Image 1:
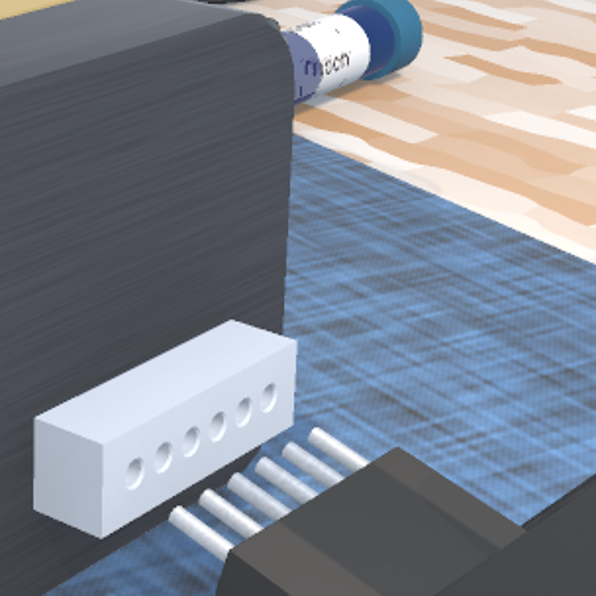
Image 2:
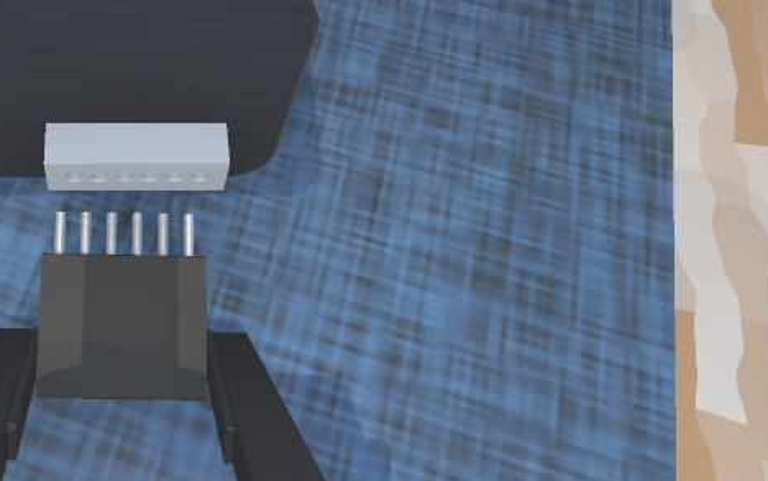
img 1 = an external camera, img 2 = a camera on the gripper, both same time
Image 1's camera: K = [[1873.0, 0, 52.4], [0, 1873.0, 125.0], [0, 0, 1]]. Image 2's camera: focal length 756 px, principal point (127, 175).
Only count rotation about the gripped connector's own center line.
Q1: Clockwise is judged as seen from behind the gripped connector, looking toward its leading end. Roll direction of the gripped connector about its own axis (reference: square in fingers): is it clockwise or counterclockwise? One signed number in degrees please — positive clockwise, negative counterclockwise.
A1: 0
